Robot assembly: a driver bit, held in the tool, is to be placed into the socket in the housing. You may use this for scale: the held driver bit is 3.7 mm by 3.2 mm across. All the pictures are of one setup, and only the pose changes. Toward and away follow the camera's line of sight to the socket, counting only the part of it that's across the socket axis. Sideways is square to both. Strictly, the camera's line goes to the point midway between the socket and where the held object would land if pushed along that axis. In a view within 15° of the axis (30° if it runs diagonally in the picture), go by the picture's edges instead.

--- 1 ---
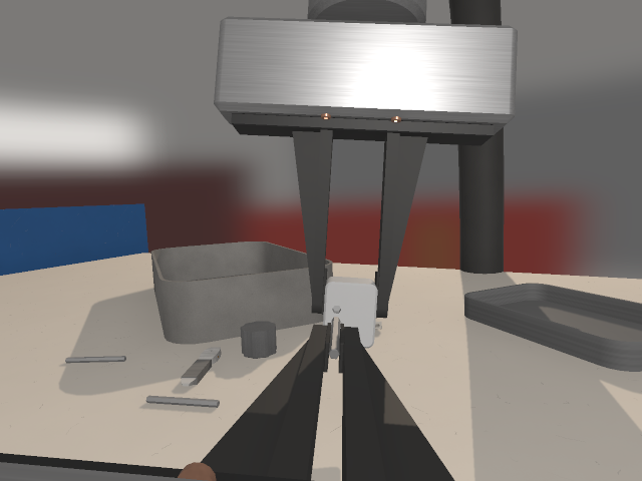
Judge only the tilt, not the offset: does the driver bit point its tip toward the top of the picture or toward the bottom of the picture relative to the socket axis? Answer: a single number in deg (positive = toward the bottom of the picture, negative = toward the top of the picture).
0.0
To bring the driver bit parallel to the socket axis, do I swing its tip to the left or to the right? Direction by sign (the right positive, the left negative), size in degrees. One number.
0.0
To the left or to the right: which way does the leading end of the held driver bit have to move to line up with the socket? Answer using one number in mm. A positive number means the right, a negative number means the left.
0.0
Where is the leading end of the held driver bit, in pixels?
(336, 320)
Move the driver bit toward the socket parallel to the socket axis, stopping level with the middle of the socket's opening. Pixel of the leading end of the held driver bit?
(336, 309)

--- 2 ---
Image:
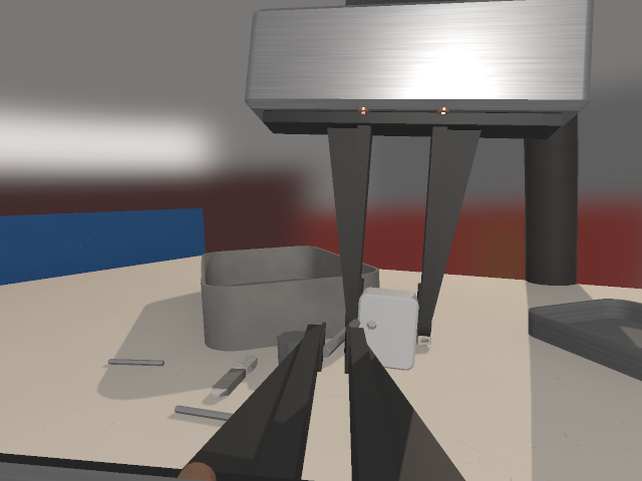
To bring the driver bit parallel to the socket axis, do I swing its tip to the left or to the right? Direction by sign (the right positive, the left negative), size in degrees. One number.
-8.3
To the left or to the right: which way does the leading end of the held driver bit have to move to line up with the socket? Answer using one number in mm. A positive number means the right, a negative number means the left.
+6.2
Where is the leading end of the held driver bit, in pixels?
(356, 322)
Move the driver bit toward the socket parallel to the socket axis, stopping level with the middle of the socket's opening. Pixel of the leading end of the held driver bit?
(356, 322)

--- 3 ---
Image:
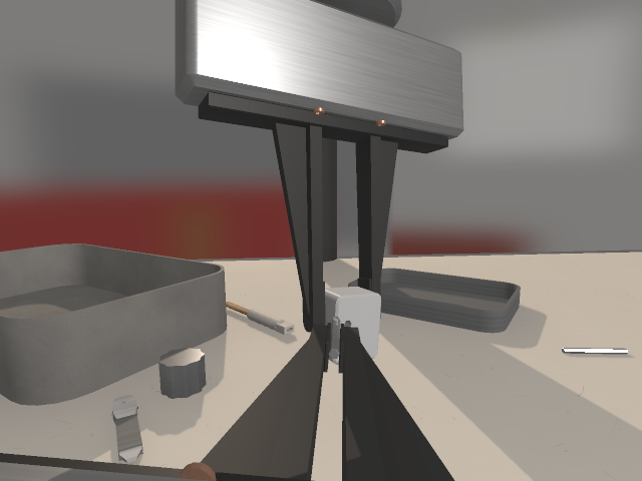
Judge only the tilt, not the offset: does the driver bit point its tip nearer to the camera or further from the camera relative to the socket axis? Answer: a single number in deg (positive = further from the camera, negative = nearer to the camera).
+30.0
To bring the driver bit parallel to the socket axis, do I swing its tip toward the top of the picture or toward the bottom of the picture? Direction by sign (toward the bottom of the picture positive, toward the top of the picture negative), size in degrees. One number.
+14.4
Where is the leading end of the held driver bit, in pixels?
(335, 320)
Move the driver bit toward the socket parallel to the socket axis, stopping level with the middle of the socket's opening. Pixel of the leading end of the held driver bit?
(334, 319)

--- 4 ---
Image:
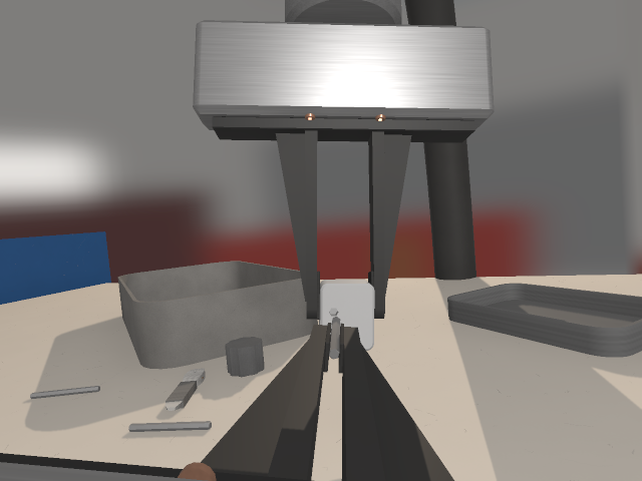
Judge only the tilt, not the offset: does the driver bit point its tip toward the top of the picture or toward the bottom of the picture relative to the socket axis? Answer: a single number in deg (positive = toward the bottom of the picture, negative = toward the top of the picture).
-3.2
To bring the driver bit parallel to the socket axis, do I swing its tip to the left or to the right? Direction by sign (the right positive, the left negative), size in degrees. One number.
-5.1
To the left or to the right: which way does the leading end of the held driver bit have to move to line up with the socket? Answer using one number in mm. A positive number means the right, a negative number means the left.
-0.3
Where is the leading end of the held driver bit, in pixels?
(336, 320)
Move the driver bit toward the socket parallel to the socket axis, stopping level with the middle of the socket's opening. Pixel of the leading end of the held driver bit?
(334, 315)

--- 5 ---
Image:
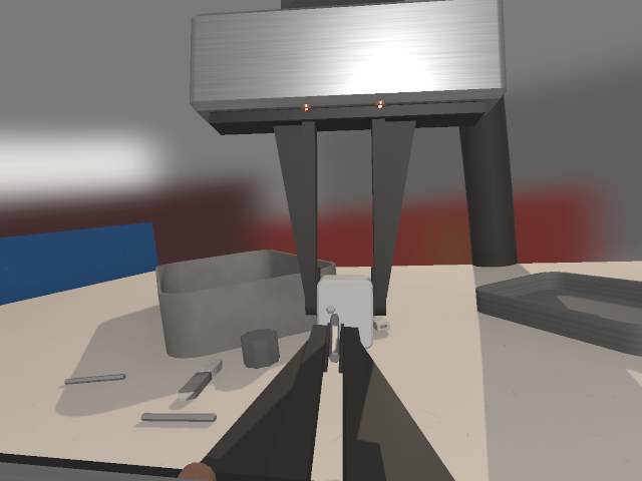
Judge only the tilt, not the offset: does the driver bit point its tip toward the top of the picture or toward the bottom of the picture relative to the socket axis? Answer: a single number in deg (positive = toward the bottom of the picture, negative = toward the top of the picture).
-4.8
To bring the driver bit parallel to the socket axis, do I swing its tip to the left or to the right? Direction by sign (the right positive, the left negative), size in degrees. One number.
+2.9
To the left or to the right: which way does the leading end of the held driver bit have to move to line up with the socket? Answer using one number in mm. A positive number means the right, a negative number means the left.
-2.1
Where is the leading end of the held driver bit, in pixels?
(334, 317)
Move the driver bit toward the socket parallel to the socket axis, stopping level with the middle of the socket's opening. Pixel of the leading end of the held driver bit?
(335, 313)

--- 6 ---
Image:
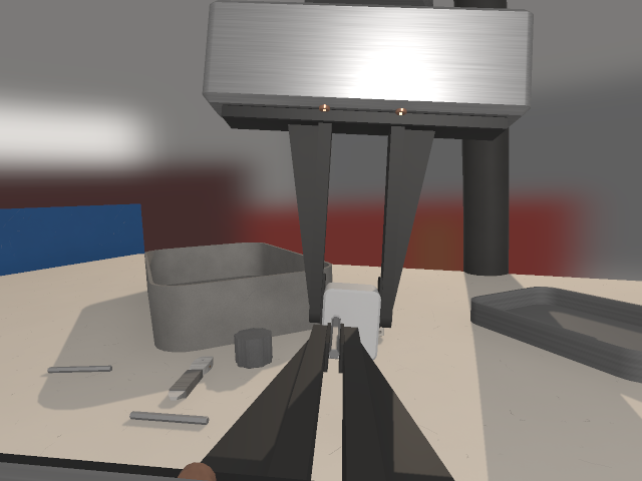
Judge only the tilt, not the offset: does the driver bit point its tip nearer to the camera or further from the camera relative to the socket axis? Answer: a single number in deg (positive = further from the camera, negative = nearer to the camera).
0.0
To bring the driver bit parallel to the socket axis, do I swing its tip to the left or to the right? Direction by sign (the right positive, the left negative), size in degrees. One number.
0.0
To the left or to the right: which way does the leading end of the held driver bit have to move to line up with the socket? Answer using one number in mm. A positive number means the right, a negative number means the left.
0.0
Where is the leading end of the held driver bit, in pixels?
(336, 320)
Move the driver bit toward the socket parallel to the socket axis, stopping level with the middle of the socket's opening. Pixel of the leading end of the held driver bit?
(336, 319)

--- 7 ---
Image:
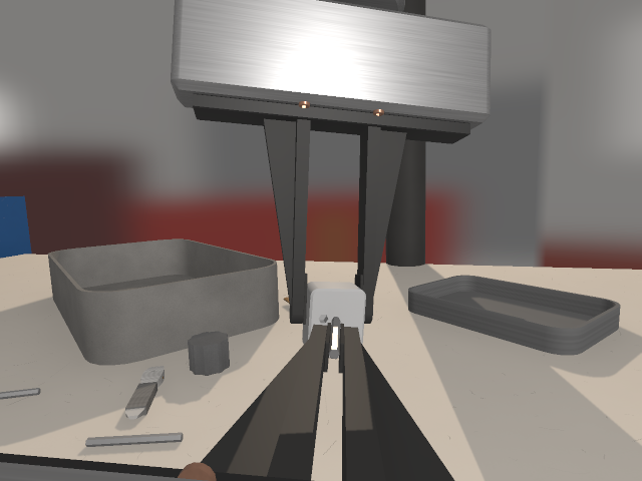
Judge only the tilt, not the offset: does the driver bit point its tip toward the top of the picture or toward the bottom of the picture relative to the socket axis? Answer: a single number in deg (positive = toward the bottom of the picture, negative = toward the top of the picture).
+1.0
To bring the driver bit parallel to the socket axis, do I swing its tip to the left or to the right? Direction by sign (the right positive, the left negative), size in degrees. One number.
-14.0
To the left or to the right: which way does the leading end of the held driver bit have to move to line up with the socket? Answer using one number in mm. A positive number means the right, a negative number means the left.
-5.0
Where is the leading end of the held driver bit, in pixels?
(336, 320)
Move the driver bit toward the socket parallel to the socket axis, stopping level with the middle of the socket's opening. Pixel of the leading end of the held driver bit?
(334, 318)

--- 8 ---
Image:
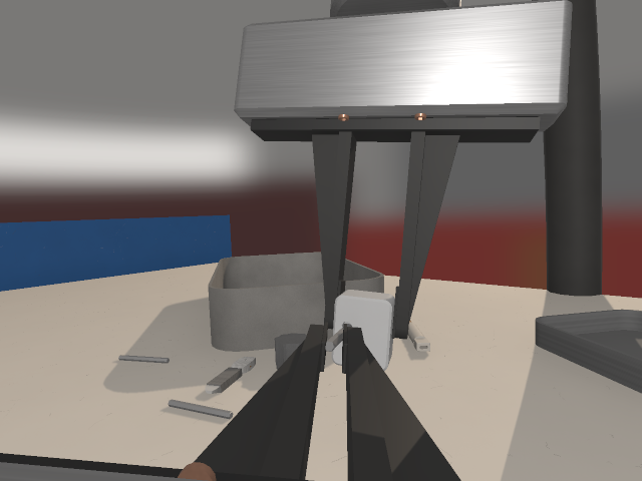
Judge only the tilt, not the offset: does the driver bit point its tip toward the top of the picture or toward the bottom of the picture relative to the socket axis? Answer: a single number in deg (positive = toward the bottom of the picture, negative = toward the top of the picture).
+5.7
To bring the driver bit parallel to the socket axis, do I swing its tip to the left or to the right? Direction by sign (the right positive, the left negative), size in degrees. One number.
+3.0
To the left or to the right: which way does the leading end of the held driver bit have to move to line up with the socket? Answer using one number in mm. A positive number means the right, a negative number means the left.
-1.3
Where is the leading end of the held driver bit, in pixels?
(348, 327)
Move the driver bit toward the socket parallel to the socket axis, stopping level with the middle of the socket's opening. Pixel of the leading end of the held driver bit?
(349, 326)
